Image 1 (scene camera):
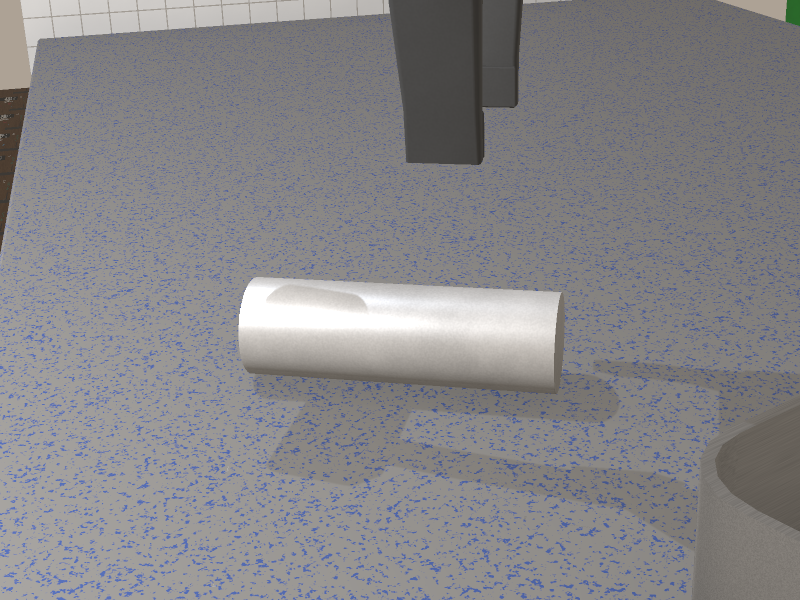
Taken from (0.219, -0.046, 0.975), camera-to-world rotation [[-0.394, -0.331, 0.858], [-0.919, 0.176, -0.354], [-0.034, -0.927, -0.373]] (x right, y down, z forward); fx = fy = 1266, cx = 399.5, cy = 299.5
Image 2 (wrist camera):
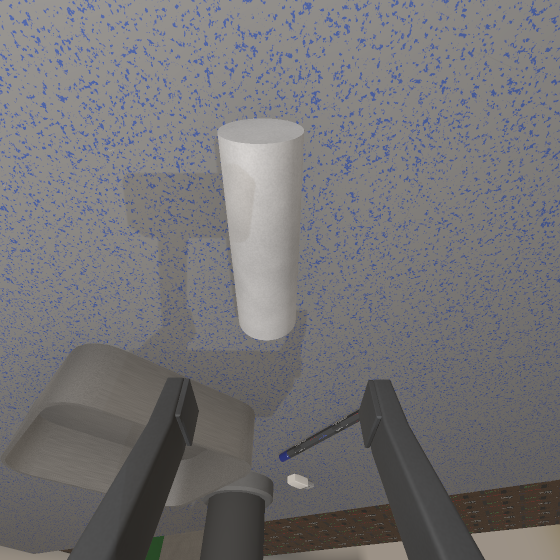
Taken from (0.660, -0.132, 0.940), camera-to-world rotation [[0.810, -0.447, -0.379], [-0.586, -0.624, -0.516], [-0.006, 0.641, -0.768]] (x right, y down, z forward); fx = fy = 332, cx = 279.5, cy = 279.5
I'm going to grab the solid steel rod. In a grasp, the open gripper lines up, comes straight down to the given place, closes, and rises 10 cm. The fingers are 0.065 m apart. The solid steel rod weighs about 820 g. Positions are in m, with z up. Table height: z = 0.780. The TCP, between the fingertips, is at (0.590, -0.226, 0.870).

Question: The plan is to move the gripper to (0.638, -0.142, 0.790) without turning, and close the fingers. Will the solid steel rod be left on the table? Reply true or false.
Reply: true

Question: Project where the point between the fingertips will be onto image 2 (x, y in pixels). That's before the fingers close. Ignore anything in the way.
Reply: (253, 72)

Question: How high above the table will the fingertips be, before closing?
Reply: 0.010 m

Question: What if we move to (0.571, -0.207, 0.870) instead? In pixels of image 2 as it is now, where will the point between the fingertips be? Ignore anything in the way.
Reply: (208, 390)

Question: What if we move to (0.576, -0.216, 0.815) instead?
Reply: (246, 299)

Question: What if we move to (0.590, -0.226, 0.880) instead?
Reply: (278, 420)

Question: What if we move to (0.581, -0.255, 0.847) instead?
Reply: (298, 387)
